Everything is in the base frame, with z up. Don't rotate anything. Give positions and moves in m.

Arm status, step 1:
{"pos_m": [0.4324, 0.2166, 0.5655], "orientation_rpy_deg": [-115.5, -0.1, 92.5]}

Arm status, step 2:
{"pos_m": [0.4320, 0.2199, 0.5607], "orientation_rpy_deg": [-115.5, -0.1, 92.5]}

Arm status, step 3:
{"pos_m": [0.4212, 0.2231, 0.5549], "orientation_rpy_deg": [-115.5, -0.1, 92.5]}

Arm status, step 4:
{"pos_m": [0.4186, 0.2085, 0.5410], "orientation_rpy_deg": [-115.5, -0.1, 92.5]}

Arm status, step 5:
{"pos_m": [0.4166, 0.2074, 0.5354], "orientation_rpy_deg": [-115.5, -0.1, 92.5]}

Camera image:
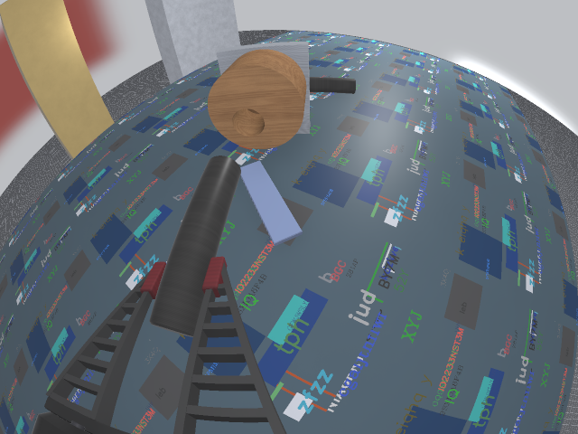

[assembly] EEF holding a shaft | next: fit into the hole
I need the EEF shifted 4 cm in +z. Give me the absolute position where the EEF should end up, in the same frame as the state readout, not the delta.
[0.4166, 0.2074, 0.5754]
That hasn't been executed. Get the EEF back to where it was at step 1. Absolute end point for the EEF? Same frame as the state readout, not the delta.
[0.4324, 0.2166, 0.5655]
